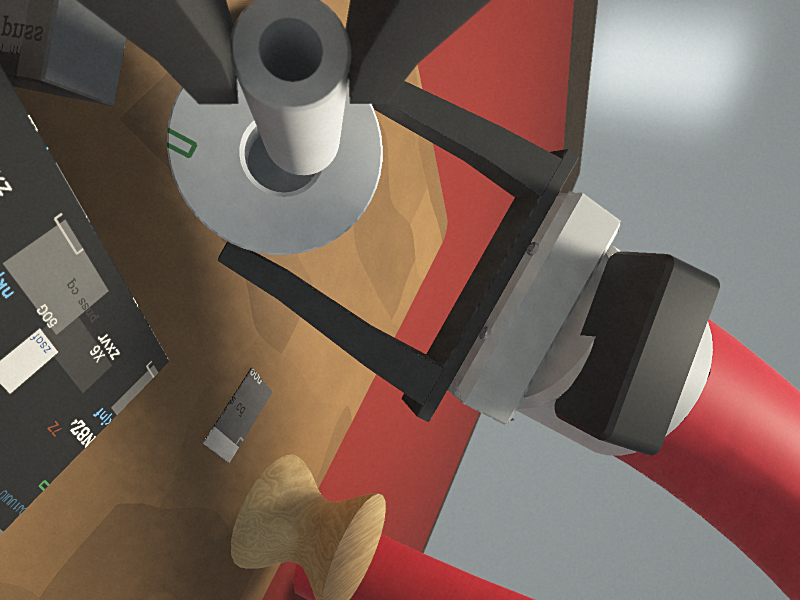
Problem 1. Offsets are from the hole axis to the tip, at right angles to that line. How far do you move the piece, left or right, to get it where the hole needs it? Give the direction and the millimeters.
5.2 mm left

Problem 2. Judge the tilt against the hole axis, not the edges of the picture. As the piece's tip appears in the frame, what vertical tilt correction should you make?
Tip tilted up

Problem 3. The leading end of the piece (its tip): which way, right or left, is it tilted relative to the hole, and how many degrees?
Right, 4°

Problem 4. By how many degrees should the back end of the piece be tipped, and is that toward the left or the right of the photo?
4°, toward the right.

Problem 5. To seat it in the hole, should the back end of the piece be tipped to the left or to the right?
right

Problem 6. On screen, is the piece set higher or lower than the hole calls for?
higher

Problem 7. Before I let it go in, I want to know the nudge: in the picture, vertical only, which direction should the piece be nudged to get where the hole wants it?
Down

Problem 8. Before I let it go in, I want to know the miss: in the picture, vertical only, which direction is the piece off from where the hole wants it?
Up
